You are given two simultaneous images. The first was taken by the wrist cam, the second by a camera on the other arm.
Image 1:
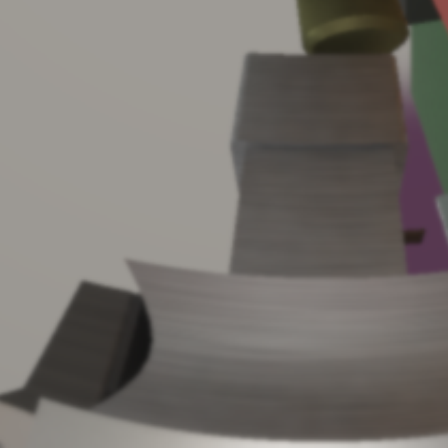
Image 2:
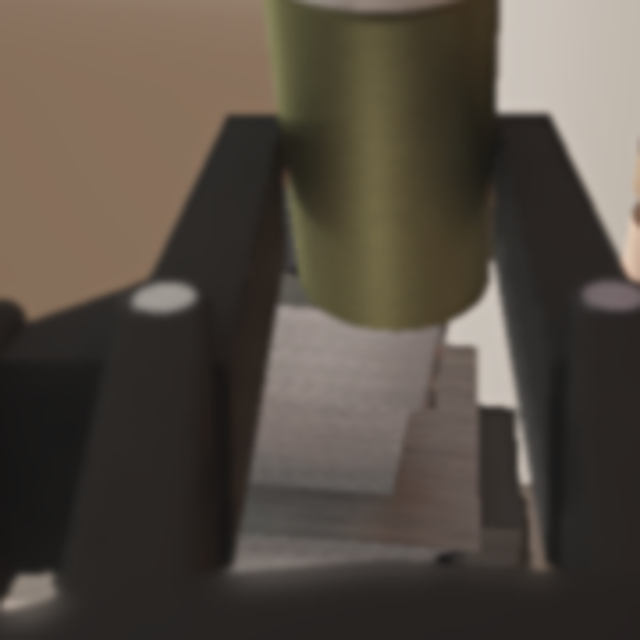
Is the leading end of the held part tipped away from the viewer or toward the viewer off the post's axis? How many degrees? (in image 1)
away, 2°
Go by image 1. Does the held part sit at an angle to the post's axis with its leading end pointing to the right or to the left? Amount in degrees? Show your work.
Leading end at (319, 88)
50 mm back along its center line: (317, 295)
If it were straight, that would be at (356, 295)
The difference has a component of 37.3 px to the left
At about 6.43 px/mm, that's 37.3 / 6.43 = 5.8 mm
Its tail end leans asin(5.8 / 50) = 7° that way, so its leading end points to the right
Answer: right, 7°
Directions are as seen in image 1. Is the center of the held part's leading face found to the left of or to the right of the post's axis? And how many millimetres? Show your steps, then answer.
Leading end at (319, 88), post at (358, 46)
Gap along the axis ≈ 3.1 mm
Pushed straight on, it lands at (318, 78)
Its miss has a component of 45.2 px to the left
Scale that way ≈ 4.69 px/mm
Offset = 45.2 / 4.69 = 9.6 mm
Answer: left, 9.6 mm
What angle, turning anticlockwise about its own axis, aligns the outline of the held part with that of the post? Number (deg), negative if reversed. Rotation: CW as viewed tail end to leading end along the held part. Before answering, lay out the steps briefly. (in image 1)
Across its leading end, its midline runs from (247, 85) to (392, 86)
Matched to the post, that would run from (247, 85) to (392, 86)
So it's rolled about 0°
Answer: 0
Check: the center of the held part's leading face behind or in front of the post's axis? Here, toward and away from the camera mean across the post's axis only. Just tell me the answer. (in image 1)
behind
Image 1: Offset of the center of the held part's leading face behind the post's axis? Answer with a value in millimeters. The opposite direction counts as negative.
8.4
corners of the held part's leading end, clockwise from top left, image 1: (243, 51), (396, 52), (388, 117), (250, 116)
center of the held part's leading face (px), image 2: (334, 230)
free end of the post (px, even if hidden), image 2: (395, 284)
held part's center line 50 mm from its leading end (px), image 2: (312, 420)
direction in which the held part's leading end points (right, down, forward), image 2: [0.10, -0.70, -0.71]
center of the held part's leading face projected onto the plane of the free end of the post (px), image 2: (333, 217)
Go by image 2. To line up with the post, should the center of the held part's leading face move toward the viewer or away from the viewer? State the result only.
toward
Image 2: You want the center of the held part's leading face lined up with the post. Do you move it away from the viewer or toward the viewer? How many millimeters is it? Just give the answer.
toward, 10.6 mm
